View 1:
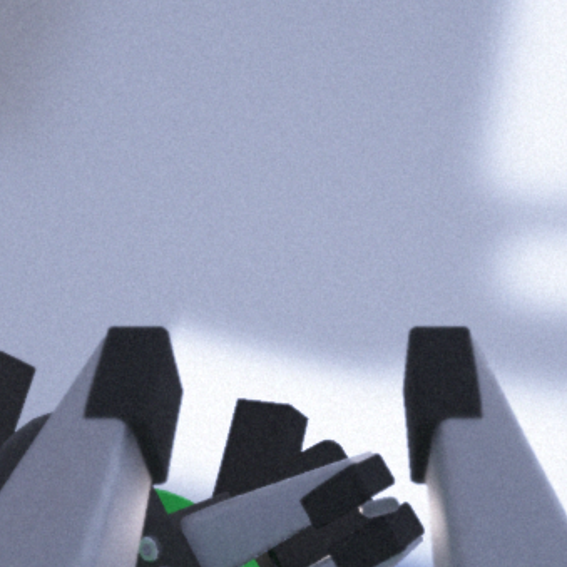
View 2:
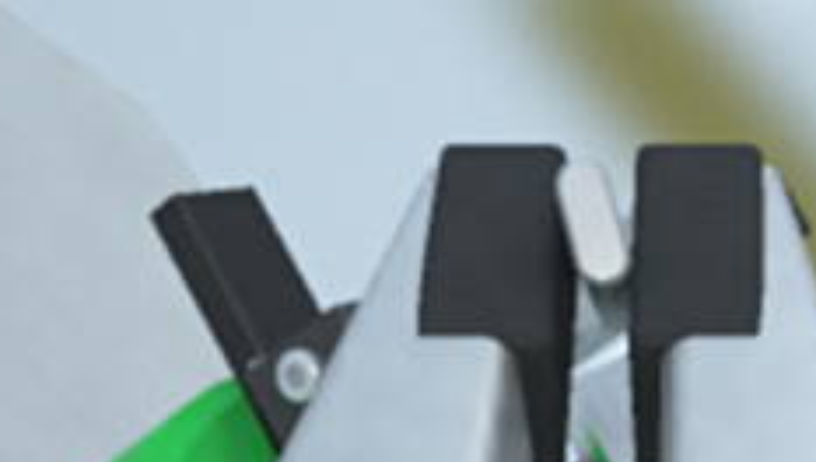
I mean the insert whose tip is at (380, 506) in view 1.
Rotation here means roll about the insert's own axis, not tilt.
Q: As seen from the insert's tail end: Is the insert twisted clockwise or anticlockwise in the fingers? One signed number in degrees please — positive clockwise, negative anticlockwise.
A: -15

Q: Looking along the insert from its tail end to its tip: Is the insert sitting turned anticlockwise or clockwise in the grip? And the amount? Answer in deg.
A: 15 degrees anticlockwise

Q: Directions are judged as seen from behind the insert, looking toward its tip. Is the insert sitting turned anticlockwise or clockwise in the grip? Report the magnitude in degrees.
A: 15 degrees anticlockwise

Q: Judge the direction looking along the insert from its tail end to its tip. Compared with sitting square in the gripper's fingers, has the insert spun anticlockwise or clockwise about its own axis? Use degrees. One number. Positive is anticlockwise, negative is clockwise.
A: 15
